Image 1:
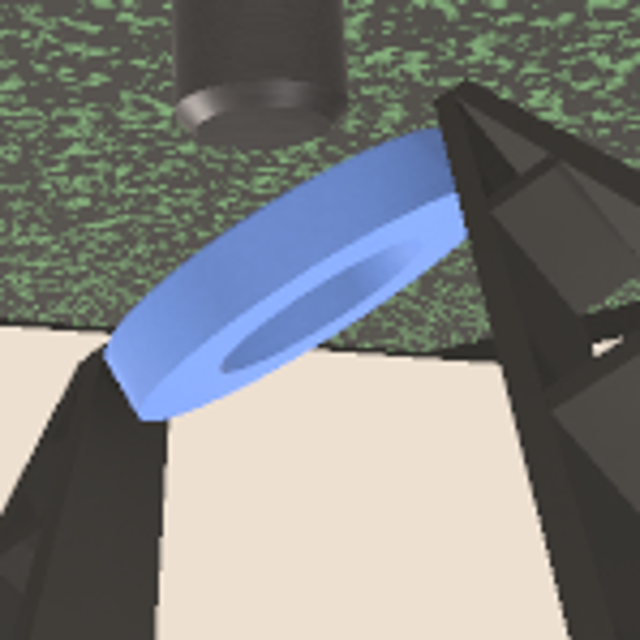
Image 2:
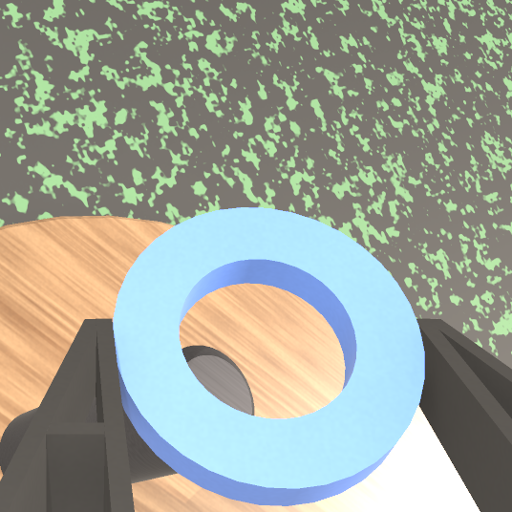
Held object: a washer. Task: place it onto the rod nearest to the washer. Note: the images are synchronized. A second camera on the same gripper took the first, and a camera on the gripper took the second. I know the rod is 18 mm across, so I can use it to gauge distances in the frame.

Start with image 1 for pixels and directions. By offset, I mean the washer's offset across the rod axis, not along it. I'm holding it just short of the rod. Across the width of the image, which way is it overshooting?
To the right.
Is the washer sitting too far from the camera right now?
Yes
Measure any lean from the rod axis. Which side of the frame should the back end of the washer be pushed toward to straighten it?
Left
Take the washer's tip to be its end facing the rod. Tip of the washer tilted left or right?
Left
